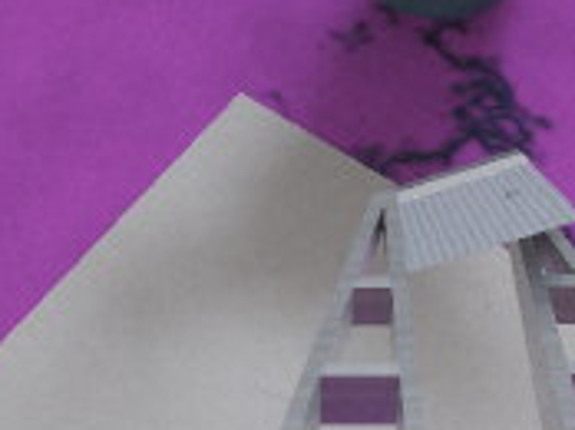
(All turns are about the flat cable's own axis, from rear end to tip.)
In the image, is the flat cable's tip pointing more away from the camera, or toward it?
Away

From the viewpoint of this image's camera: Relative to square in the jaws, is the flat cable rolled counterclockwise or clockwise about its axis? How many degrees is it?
Counterclockwise, 18 degrees

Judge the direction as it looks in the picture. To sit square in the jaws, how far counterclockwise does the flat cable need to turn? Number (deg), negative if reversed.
-18

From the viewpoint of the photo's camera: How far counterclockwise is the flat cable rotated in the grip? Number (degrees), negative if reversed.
18
